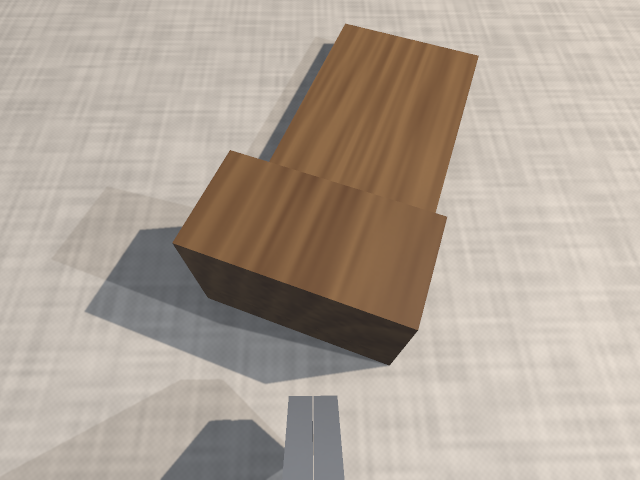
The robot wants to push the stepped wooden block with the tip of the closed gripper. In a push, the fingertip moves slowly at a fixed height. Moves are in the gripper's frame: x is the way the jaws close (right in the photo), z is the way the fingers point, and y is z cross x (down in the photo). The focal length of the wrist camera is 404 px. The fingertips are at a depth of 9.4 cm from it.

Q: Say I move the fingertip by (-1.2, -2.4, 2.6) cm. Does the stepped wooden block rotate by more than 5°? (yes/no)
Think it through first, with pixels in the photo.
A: The push goes from (313, 429) to (268, 287).
In the photo, it goes mostly up.
The center of mass is at (347, 189).
The push's line passes left of the center of mass.
Pushing up, left of the center of mass, turns it clockwise.
Answer: yes
